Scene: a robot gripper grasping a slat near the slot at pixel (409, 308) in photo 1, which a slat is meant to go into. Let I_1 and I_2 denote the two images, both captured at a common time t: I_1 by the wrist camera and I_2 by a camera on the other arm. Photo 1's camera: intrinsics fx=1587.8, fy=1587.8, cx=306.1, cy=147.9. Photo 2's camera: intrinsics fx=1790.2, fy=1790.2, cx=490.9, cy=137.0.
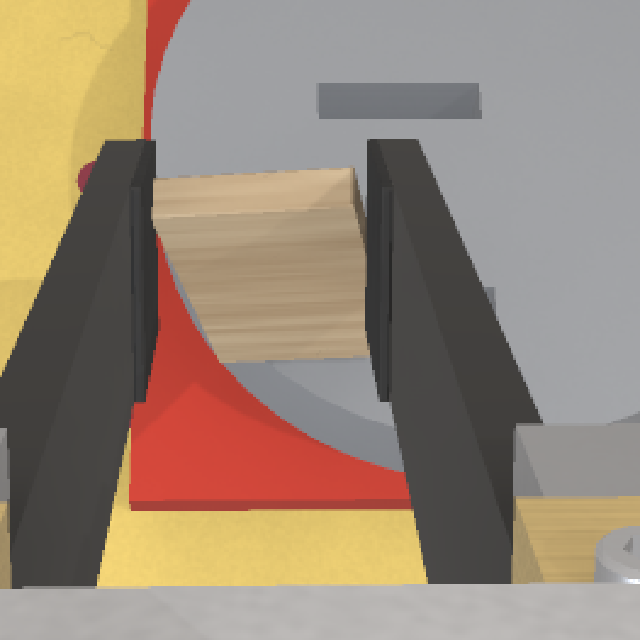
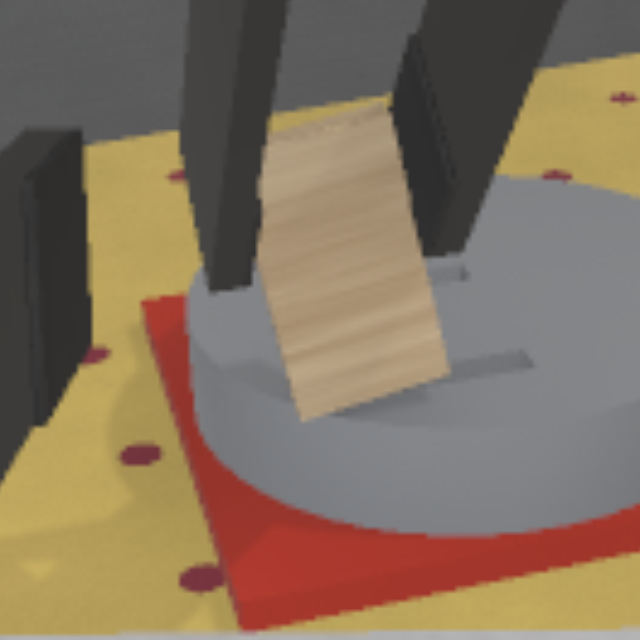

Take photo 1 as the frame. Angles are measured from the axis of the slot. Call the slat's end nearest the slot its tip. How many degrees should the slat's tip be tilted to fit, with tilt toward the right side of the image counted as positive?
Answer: -10.0°
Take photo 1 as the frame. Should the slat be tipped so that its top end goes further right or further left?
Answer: right
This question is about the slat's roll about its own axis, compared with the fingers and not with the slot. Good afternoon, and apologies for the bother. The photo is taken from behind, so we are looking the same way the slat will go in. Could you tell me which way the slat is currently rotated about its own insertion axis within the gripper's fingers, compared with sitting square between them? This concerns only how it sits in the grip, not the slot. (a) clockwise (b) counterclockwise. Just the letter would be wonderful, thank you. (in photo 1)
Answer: a
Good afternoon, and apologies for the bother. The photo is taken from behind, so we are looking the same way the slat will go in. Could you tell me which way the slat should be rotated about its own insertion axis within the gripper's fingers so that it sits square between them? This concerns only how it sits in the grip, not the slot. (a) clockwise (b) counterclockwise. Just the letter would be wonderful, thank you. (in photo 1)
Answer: b
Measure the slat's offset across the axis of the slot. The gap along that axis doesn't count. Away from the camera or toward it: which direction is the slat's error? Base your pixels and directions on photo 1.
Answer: Toward the camera.
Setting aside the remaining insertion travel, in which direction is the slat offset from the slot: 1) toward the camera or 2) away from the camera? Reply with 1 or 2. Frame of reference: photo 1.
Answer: 1
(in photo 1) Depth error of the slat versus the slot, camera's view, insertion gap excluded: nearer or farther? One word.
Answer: nearer
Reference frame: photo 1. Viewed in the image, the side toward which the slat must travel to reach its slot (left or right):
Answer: Right
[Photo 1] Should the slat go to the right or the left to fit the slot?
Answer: It should go to the right.
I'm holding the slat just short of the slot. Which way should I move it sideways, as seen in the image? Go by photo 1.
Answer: Right.
